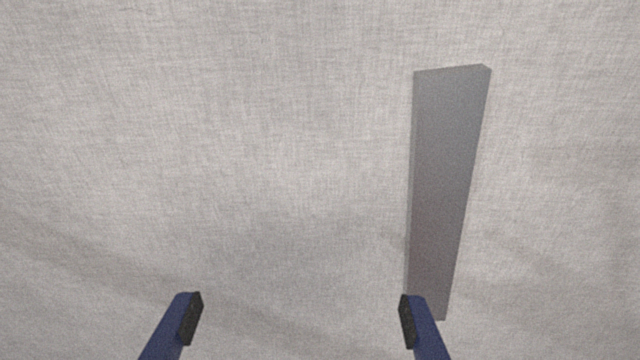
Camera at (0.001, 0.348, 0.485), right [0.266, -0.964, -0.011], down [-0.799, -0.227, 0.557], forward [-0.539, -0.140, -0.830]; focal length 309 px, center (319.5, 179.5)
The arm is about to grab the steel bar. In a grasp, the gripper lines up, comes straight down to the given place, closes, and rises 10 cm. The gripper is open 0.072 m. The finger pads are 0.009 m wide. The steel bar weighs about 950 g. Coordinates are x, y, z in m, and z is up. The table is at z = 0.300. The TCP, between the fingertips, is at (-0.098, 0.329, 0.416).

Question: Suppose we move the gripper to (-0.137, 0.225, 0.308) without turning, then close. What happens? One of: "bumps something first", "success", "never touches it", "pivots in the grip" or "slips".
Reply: success

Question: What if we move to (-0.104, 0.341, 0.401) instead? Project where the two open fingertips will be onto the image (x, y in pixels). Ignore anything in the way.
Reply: (182, 271) and (357, 273)

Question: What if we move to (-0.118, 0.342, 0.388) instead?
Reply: (190, 266) and (342, 268)

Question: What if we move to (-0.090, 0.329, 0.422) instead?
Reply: (198, 299) and (411, 303)

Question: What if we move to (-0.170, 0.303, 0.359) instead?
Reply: (263, 294) and (373, 296)

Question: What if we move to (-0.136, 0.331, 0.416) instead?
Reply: (192, 349) and (358, 352)

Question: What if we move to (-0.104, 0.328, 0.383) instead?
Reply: (226, 245) and (380, 247)

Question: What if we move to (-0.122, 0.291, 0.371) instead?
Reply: (297, 265) and (429, 267)

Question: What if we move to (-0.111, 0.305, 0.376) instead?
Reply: (274, 253) and (416, 255)
